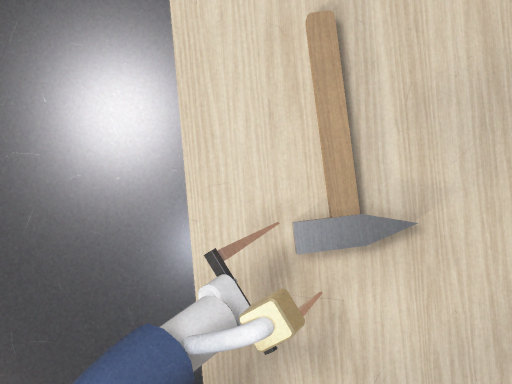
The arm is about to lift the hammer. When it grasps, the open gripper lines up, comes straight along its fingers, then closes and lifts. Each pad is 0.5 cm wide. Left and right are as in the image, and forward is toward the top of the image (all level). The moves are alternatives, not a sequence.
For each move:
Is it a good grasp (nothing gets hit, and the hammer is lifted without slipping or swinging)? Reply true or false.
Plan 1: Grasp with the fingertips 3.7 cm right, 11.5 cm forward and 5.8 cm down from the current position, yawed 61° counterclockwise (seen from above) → false
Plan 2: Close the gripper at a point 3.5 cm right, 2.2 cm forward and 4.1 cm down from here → false
